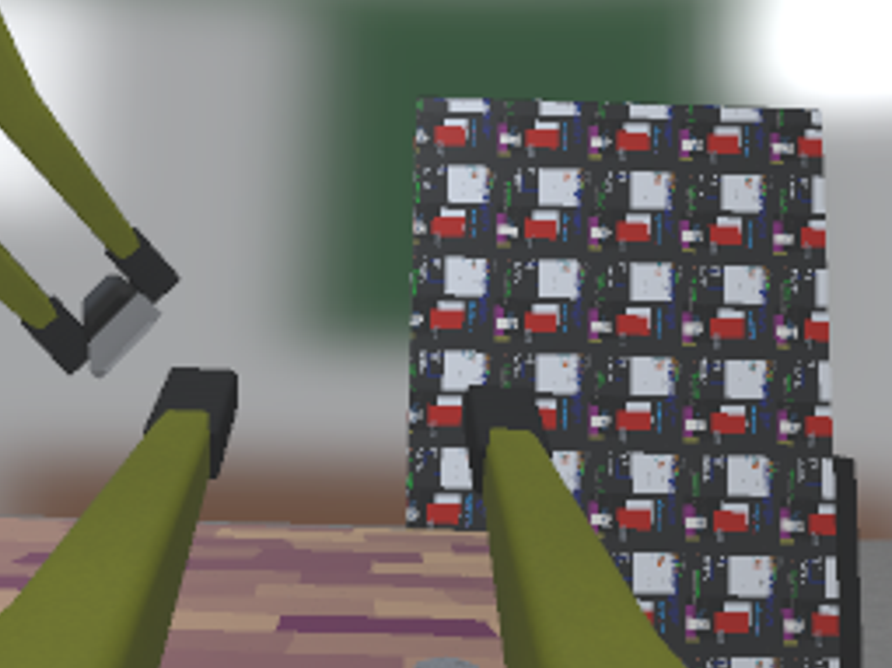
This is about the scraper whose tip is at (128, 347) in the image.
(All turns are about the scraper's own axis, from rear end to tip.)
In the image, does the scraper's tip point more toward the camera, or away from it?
Toward
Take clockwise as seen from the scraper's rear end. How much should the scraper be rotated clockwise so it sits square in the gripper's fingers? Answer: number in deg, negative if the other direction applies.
-5
